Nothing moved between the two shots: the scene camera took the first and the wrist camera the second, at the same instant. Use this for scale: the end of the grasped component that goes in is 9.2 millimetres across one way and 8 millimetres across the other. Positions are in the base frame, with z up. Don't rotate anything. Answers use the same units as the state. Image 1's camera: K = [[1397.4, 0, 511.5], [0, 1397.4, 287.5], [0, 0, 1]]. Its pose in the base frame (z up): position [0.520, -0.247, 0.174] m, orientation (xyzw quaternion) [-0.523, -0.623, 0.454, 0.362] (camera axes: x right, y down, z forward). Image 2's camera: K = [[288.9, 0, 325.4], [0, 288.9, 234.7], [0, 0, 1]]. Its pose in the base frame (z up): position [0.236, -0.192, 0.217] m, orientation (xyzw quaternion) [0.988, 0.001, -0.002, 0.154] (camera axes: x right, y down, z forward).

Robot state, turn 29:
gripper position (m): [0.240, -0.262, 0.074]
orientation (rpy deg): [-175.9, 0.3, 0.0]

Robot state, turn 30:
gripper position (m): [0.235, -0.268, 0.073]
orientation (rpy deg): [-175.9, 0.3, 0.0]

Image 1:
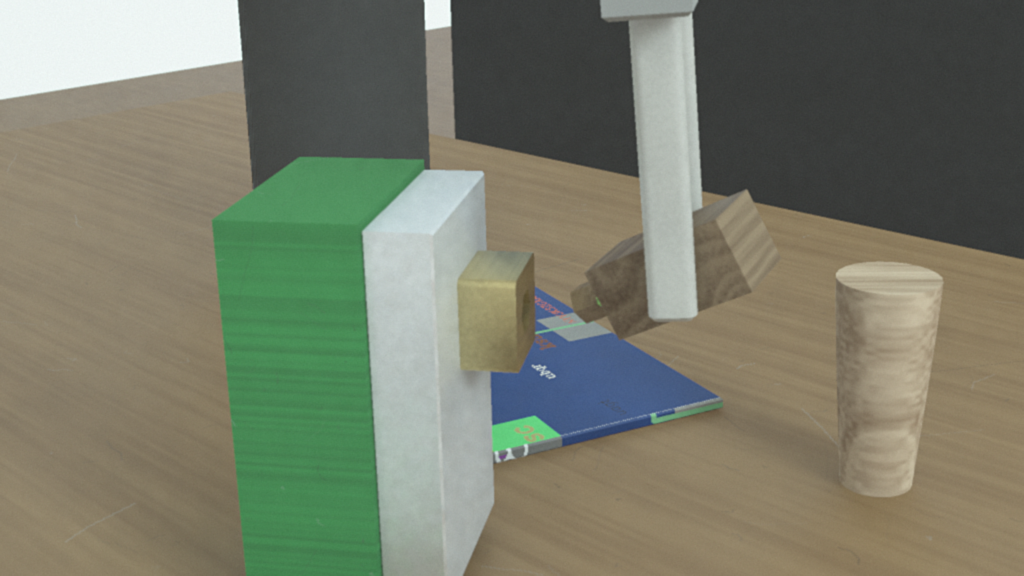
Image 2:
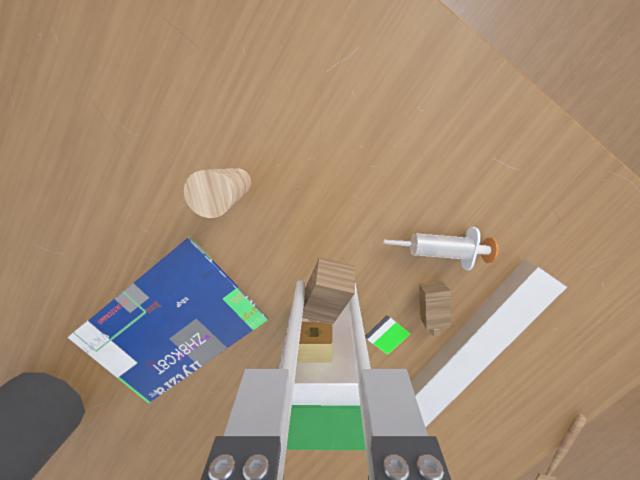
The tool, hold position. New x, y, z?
[0.235, -0.268, 0.073]
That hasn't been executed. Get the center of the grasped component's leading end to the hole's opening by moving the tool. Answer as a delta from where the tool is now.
[0.000, -0.013, -0.002]
